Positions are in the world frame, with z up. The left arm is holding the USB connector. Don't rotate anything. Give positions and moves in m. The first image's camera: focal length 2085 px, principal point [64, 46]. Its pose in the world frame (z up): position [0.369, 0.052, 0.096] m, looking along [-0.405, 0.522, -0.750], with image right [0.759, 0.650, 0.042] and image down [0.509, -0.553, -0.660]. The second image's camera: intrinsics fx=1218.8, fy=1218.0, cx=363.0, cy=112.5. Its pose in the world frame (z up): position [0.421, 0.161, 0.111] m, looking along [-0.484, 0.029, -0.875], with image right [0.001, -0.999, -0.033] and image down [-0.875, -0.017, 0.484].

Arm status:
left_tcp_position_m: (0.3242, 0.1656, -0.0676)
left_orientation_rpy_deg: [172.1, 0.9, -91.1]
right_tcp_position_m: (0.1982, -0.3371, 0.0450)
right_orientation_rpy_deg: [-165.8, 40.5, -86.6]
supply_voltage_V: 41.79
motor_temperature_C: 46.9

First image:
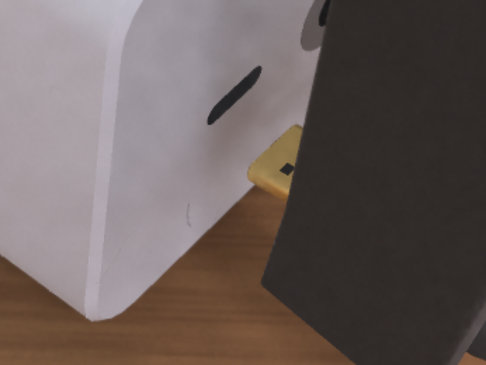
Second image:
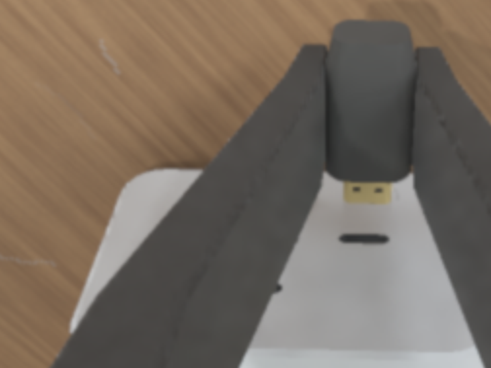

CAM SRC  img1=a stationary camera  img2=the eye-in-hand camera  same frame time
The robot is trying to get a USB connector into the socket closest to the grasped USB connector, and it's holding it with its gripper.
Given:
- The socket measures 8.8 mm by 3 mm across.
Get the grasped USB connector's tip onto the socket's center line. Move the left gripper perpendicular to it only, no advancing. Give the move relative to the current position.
(0.0000, 0.0004, 0.0038)
